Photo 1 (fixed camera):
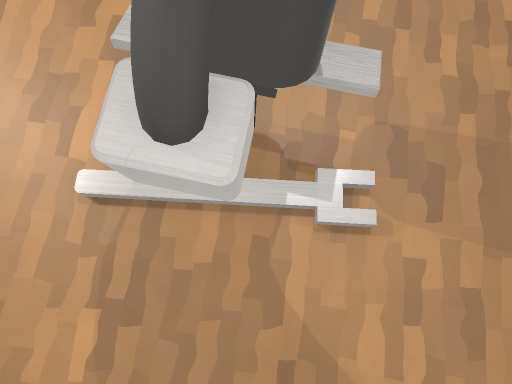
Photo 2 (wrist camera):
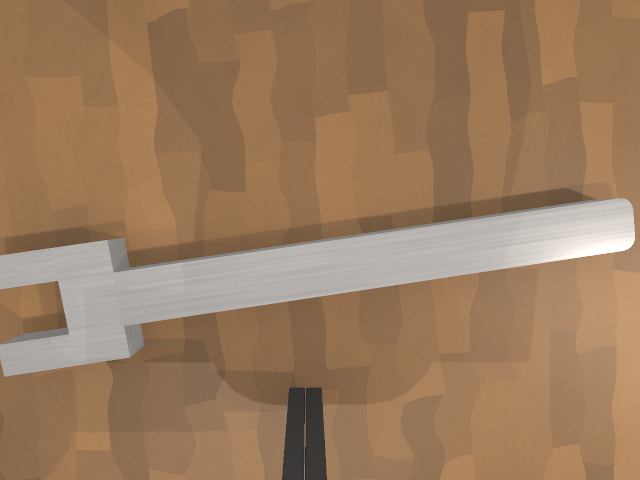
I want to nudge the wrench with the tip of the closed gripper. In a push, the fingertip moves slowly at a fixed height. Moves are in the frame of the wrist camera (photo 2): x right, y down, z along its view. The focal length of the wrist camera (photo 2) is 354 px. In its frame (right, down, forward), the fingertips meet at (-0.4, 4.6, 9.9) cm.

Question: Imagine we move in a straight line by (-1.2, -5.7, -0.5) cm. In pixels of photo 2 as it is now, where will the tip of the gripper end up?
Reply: (261, 196)

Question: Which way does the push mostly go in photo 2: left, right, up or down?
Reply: up

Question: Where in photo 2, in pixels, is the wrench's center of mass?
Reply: (290, 271)

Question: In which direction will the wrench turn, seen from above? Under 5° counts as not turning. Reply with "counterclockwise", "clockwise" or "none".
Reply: clockwise
